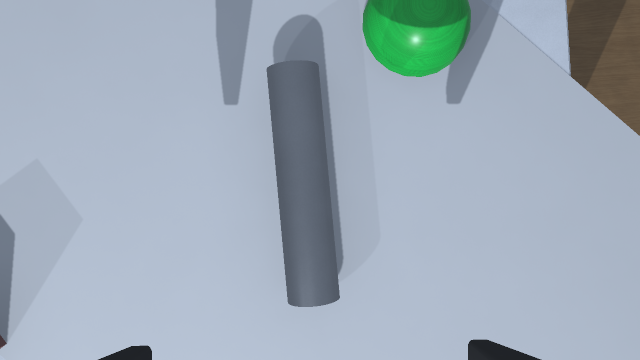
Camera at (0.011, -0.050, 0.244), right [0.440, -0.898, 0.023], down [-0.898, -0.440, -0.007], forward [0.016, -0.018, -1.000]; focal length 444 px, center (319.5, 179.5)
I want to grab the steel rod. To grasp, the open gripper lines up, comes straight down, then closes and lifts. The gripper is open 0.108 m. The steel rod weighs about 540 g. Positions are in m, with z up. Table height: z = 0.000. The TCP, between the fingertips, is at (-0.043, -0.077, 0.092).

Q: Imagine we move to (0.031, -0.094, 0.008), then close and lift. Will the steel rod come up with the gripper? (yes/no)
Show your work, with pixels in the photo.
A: Open fingertips: (299, 186) and (501, 184)
Their height above the table: 0.008 m
Way in: a finger hits the steel rod at (298, 179).
Answer: no
